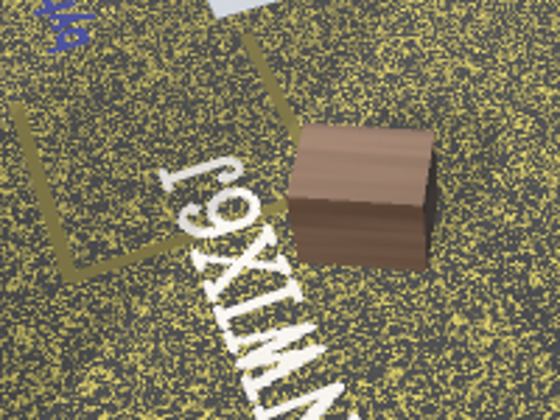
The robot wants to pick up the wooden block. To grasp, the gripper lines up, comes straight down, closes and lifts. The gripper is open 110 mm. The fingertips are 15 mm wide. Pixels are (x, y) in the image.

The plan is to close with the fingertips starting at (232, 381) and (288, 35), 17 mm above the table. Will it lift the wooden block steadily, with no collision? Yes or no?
No
